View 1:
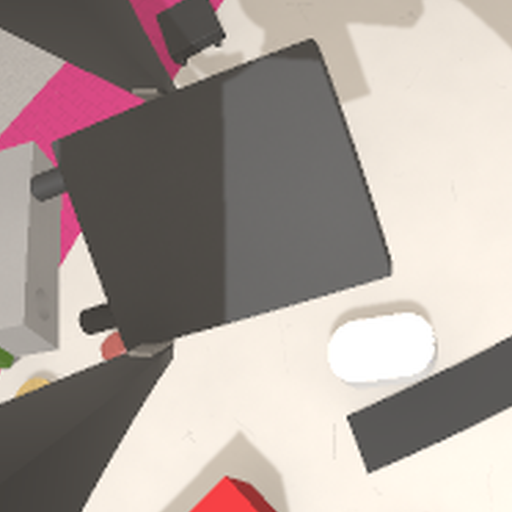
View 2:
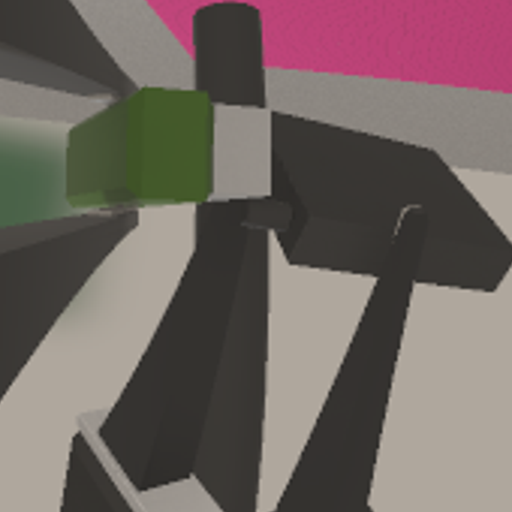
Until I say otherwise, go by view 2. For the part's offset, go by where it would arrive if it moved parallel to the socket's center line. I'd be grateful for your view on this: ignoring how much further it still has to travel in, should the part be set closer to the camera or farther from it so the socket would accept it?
closer
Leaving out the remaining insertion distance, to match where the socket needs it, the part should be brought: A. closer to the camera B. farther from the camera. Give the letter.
A
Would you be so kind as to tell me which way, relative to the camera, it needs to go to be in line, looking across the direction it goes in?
Toward the camera
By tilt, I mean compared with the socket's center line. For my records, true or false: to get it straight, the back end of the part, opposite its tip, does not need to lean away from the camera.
False
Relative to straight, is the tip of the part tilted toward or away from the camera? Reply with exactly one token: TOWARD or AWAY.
AWAY
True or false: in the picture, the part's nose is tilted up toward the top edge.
True
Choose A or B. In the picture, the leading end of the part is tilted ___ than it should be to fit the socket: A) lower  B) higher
B
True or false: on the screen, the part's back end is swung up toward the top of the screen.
False
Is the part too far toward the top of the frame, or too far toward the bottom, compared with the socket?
Too far toward the bottom
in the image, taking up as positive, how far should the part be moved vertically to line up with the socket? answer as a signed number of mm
+1.1 mm
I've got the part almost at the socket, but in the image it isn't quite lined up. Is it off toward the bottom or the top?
bottom
